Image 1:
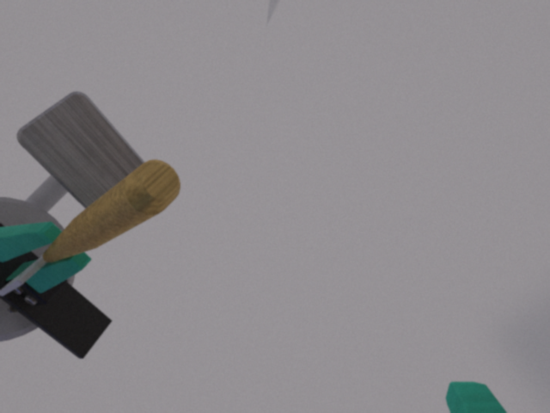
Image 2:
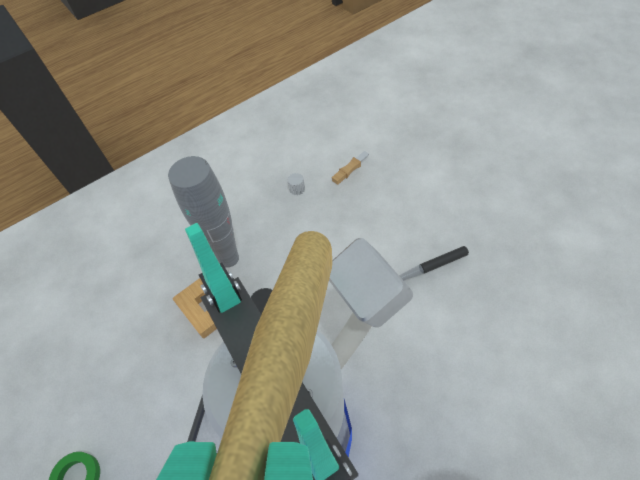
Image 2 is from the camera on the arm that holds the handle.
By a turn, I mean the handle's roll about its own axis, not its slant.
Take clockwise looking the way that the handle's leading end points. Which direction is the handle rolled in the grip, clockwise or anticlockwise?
anticlockwise
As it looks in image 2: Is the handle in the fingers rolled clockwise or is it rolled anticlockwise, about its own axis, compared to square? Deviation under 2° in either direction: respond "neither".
anticlockwise
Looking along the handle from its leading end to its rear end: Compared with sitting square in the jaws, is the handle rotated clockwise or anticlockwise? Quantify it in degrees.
3.4° clockwise
